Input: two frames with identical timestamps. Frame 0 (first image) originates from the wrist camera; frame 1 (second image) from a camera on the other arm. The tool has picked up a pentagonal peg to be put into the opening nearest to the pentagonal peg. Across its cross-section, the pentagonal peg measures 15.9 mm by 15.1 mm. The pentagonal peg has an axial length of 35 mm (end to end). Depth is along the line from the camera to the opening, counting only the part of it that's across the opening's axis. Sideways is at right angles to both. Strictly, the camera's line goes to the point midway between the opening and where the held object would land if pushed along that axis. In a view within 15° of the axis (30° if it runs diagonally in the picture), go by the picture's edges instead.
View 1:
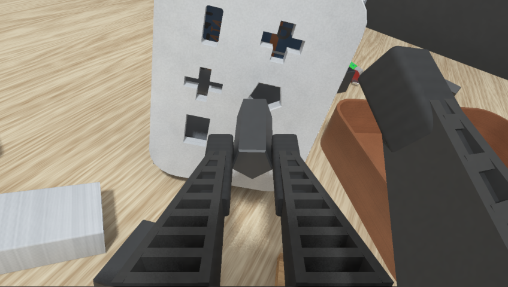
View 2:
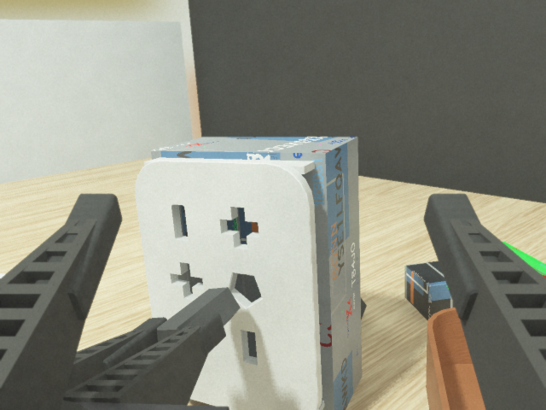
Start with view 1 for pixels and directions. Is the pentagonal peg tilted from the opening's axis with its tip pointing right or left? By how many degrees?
right, 1 degree

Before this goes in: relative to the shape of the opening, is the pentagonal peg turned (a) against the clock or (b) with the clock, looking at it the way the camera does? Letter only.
a

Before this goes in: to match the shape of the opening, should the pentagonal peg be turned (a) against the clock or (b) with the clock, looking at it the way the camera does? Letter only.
b

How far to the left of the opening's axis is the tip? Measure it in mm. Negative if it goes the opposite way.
5.2

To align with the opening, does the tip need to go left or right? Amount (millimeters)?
right, 5.2 mm

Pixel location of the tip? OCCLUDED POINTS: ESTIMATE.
(254,110)

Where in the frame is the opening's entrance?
(265,98)

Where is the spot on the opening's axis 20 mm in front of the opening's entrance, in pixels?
(266,123)

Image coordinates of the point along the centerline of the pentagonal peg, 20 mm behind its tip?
(253,139)

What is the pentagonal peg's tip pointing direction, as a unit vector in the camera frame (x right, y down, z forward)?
[0.03, -0.64, 0.77]

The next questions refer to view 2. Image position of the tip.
(223,302)

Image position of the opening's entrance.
(244,289)

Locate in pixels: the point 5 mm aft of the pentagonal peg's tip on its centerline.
(217,307)

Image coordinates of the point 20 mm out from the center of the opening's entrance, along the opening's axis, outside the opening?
(219,311)

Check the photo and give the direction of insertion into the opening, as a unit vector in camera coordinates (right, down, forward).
[0.43, -0.26, 0.86]

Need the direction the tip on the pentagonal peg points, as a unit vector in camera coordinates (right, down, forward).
[0.44, -0.27, 0.86]

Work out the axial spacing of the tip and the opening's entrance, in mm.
9.3 mm

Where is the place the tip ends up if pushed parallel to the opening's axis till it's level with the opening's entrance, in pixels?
(234,293)

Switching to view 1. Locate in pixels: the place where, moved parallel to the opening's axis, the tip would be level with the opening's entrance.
(254,99)
